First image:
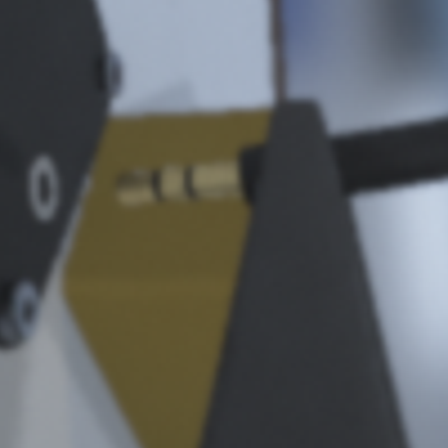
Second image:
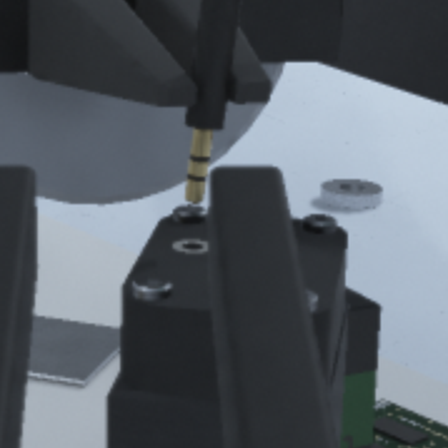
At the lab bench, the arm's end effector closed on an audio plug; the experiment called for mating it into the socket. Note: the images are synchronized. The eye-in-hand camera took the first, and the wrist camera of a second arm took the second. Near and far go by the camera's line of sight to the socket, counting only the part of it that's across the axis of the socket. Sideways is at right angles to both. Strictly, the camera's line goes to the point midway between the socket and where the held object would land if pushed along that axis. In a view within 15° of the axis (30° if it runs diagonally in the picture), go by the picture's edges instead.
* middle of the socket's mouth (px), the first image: (43, 188)
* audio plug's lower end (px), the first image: (119, 188)
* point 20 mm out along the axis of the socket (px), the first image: (227, 184)
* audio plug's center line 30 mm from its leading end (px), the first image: (403, 155)
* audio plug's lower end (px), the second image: (193, 201)
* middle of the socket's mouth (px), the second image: (192, 246)
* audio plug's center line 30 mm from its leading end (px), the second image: (216, 36)
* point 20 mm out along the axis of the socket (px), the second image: (196, 138)
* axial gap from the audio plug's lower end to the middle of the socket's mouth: 8.4 mm
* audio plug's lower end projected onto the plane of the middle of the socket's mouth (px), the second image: (192, 246)
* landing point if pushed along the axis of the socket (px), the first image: (44, 188)

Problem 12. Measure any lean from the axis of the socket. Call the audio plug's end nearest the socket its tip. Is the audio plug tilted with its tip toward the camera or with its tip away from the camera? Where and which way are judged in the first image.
It's tilted 5° with its tip away from the camera.

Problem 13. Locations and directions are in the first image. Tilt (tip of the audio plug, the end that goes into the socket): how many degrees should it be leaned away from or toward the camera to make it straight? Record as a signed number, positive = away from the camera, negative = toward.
-5°
